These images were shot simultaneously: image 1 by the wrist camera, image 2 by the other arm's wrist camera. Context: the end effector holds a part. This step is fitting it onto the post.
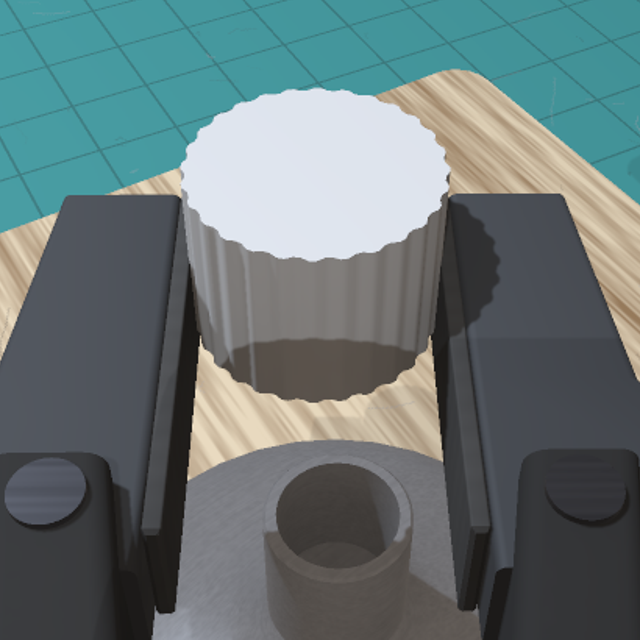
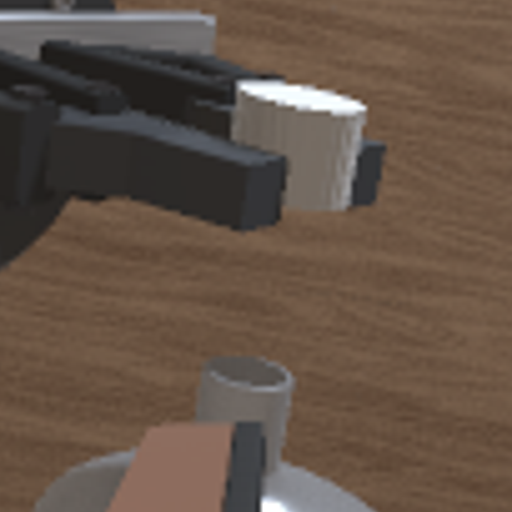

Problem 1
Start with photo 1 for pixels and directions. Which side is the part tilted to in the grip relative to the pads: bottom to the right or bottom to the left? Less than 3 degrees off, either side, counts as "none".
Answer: none
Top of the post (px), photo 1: [338, 513]
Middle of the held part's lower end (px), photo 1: [315, 309]
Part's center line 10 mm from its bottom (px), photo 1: [315, 212]
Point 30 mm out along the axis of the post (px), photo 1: [342, 290]
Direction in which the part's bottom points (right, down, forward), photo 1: [-0.01, 0.72, 0.70]
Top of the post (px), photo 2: [248, 371]
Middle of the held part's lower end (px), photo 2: [285, 193]
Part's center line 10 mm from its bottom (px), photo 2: [297, 125]
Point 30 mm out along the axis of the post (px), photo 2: [280, 181]
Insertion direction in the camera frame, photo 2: [-0.18, 0.91, 0.38]
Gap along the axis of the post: 28 mm
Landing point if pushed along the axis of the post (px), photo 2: [256, 368]
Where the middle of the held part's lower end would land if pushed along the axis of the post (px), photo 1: [316, 514]
